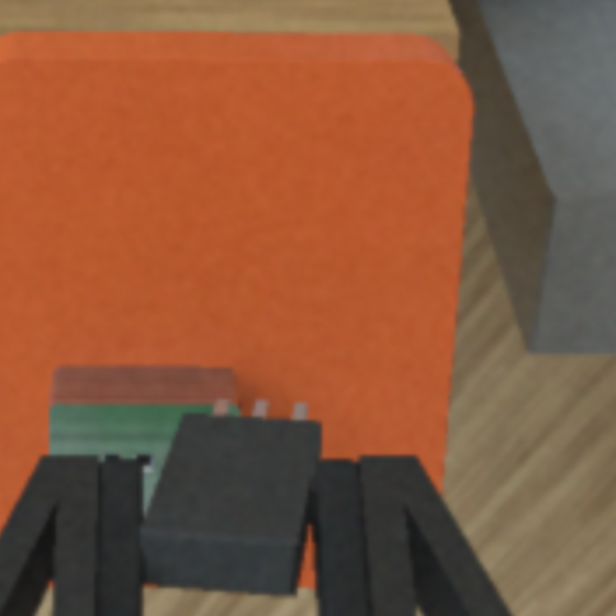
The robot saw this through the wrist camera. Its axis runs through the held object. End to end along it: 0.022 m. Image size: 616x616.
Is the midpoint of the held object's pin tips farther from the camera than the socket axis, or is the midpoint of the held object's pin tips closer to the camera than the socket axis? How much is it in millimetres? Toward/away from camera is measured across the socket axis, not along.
16.1 mm closer
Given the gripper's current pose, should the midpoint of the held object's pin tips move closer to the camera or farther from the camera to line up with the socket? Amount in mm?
16.1 mm farther
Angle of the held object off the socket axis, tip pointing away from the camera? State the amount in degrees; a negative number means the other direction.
+1
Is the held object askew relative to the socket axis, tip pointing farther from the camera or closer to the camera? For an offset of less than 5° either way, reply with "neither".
neither
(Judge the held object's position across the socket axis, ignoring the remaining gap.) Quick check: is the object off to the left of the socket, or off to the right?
It's off to the right.
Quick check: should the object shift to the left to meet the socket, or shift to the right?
It should shift to the left.
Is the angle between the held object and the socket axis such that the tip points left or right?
Right
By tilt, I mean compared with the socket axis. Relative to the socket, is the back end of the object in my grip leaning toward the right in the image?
No
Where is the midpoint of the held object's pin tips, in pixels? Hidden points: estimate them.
[262, 406]
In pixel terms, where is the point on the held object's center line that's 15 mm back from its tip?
[234, 506]
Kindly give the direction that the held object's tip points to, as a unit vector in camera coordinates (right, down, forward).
[0.16, -0.42, 0.90]
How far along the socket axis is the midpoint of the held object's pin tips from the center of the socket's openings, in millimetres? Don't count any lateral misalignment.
26.5 mm
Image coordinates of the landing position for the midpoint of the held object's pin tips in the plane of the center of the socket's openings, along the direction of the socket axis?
[243, 269]
